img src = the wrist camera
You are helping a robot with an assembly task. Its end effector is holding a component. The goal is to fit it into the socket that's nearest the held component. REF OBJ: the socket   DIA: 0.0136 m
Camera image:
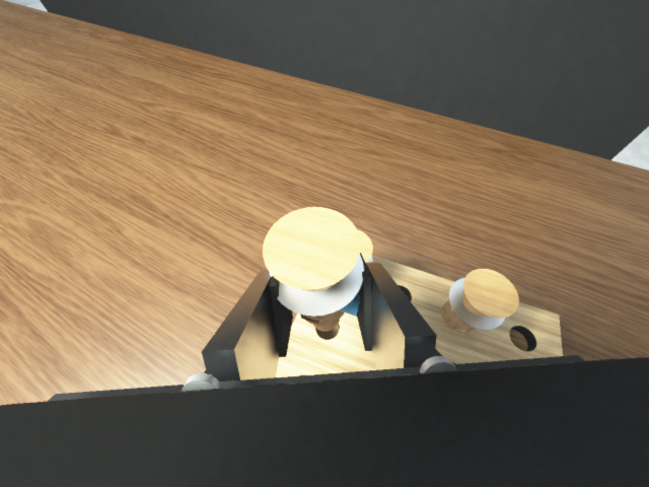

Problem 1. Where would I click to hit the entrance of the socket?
[327, 327]
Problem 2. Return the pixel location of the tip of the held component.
[325, 316]
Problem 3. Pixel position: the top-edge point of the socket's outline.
[327, 315]
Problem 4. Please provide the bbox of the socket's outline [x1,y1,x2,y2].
[315, 315, 339, 340]
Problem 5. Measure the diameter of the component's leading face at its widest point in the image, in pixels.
28 px
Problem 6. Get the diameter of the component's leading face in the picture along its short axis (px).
28 px
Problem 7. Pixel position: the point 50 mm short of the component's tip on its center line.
[313, 255]
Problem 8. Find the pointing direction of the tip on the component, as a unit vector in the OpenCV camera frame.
[0.04, 0.55, 0.83]
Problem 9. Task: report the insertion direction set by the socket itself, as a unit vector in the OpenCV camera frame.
[0.02, 0.54, 0.84]
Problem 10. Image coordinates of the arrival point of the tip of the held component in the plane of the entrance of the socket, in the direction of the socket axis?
[327, 337]
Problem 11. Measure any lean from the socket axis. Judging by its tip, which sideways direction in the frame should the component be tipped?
Left
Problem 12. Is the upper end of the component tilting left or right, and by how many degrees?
Left, 2 degrees
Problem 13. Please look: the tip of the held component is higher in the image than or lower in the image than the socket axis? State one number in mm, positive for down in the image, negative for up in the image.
5.4
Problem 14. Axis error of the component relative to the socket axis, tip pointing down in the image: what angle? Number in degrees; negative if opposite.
1
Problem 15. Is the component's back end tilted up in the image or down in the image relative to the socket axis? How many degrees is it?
up, 1°
